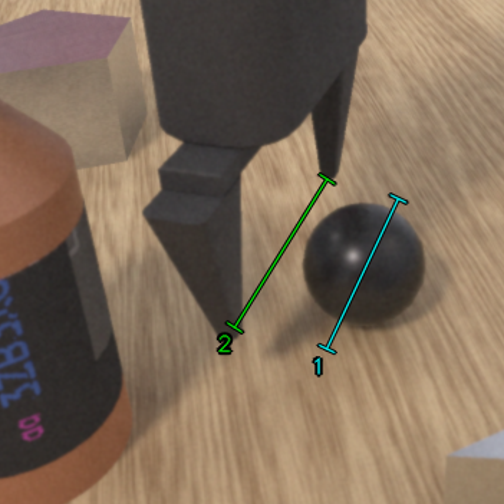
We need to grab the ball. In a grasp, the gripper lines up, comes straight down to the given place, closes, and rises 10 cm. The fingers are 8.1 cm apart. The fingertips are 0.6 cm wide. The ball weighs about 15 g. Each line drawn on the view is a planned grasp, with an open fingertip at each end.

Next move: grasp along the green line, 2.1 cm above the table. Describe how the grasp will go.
The fingers miss it, and close on air.
